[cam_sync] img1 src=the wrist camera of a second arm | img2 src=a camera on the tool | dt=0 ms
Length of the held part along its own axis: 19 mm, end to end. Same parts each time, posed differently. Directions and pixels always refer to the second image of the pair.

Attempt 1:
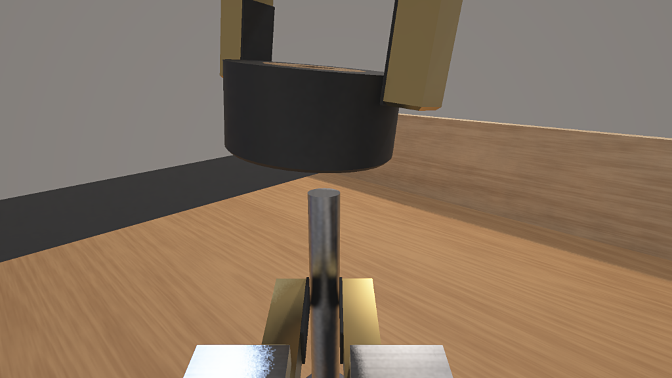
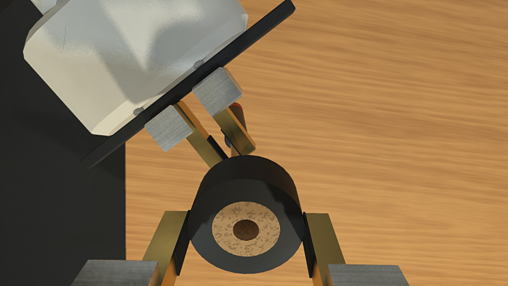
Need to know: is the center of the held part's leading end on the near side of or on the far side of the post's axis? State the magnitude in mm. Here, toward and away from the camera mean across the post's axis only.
near side, 2.9 mm

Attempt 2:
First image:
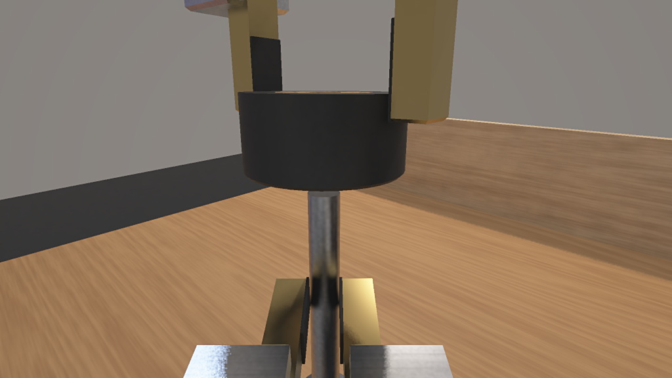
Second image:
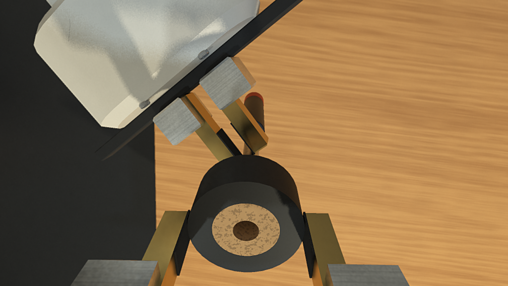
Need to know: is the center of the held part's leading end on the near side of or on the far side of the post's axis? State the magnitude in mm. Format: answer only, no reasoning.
far side, 0.2 mm

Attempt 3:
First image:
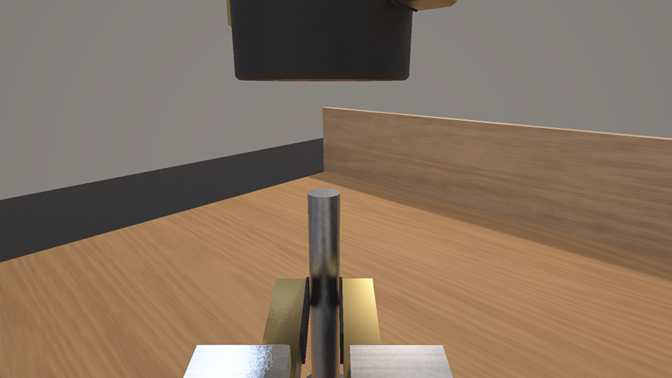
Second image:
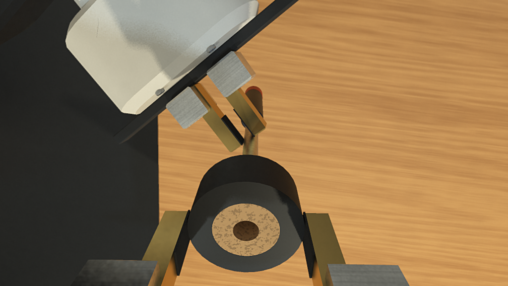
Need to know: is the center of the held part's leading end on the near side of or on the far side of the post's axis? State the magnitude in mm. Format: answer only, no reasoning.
0.0 mm

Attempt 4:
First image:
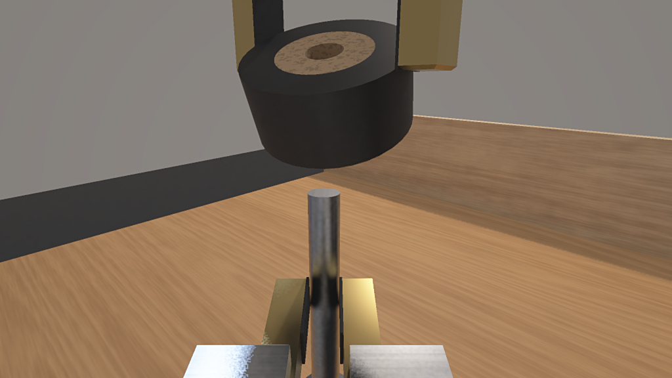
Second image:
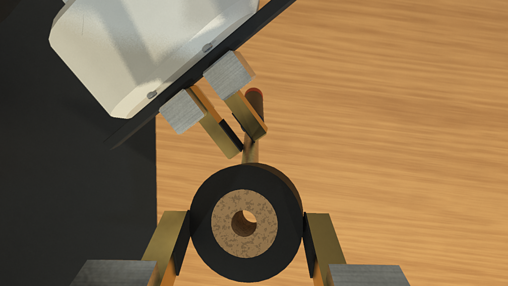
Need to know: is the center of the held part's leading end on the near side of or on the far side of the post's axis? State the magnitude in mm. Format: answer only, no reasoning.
far side, 7.6 mm

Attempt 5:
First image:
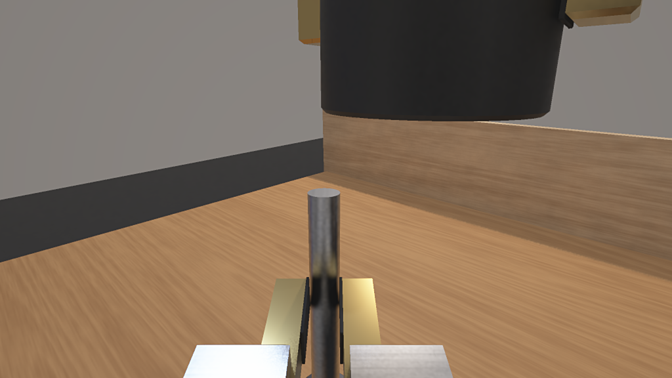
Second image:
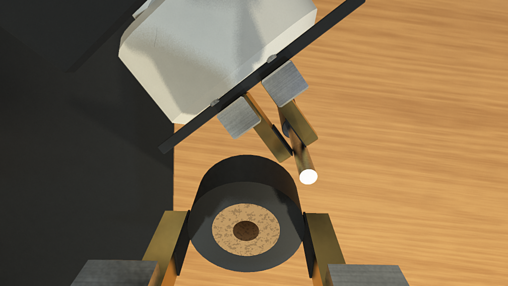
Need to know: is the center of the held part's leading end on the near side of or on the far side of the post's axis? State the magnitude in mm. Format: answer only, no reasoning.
near side, 7.6 mm
